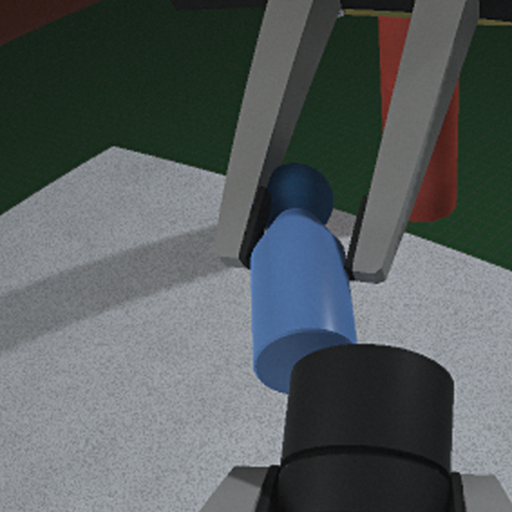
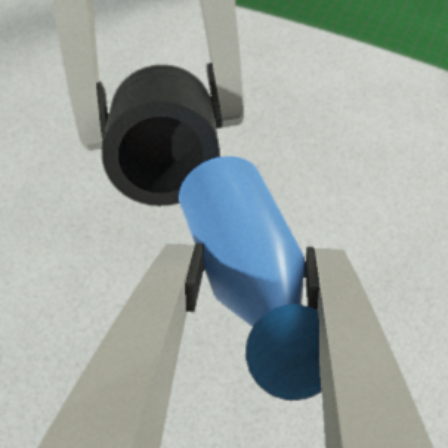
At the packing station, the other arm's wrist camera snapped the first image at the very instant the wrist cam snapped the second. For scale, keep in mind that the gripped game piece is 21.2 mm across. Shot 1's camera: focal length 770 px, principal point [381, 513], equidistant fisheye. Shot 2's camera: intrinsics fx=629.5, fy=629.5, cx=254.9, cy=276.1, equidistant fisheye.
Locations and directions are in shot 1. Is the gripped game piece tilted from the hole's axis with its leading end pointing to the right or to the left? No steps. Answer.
right
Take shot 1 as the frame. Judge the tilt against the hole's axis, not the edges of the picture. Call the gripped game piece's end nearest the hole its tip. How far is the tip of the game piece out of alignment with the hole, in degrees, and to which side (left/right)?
9 degrees, right
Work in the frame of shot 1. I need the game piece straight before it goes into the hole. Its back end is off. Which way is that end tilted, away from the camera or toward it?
Away from the camera.
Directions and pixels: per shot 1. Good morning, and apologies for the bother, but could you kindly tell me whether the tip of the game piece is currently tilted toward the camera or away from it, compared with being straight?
Toward
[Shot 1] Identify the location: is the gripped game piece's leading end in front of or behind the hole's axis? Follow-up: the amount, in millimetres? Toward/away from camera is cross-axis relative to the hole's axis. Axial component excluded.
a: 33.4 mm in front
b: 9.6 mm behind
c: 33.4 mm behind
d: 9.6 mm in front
b
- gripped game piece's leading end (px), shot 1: [306, 365]
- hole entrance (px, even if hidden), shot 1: [372, 381]
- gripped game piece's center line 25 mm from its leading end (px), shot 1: [299, 276]
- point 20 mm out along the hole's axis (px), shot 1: [379, 288]
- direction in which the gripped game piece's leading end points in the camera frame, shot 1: [0.12, 0.88, -0.45]
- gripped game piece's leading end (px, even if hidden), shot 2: [220, 189]
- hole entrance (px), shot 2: [160, 155]
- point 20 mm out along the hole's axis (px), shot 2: [159, 194]
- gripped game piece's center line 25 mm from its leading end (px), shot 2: [251, 259]
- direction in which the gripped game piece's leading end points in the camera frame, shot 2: [-0.32, -0.71, 0.63]
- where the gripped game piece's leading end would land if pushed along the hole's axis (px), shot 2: [218, 177]
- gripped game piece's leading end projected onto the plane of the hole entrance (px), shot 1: [303, 395]
